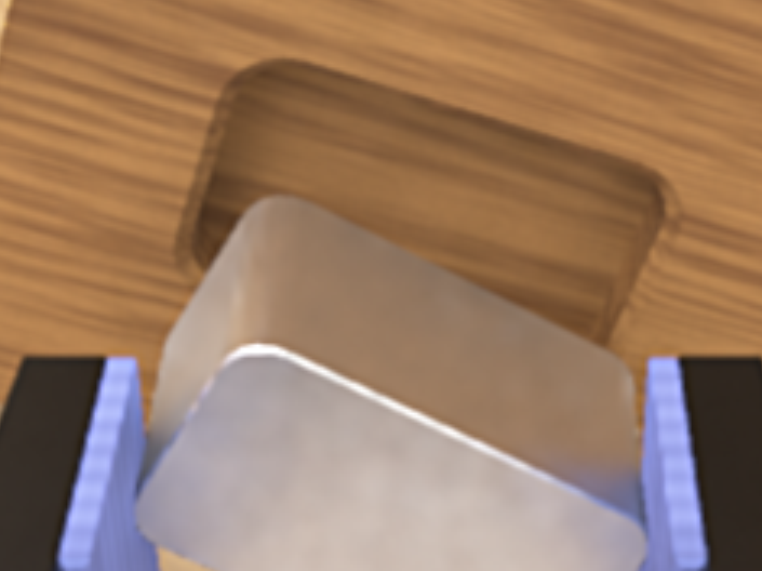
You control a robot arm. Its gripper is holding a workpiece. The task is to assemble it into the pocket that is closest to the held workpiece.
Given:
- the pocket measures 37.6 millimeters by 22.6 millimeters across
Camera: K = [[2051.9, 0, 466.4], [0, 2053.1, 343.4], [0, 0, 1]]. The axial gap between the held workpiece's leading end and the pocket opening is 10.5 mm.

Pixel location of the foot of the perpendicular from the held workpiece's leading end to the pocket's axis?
(424, 307)
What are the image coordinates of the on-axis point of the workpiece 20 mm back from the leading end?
(392, 524)
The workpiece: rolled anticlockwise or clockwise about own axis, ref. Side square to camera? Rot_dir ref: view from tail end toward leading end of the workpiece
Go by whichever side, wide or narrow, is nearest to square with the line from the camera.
clockwise
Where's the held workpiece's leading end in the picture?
(399, 367)
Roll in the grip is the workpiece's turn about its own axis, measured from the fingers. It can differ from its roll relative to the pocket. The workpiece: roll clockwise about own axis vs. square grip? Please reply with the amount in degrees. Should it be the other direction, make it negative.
30.8
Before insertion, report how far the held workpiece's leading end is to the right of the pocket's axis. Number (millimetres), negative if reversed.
-1.8
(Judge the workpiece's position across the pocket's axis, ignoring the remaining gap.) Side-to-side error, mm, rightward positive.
-1.8 mm
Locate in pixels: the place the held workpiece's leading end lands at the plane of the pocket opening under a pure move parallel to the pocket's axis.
(403, 296)
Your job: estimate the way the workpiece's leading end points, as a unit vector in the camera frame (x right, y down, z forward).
[0.00, -0.57, 0.82]
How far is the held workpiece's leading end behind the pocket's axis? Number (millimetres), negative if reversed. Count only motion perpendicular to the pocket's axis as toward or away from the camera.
6.1
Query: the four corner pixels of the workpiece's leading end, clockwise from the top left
(265, 178), (649, 370), (518, 535), (149, 365)
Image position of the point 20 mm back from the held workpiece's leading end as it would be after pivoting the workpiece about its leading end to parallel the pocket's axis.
(392, 524)
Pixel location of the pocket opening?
(426, 237)
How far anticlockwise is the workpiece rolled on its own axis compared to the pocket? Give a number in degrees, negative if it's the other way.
-11.9
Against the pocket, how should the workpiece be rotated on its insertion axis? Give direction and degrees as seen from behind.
Anticlockwise 11.9°
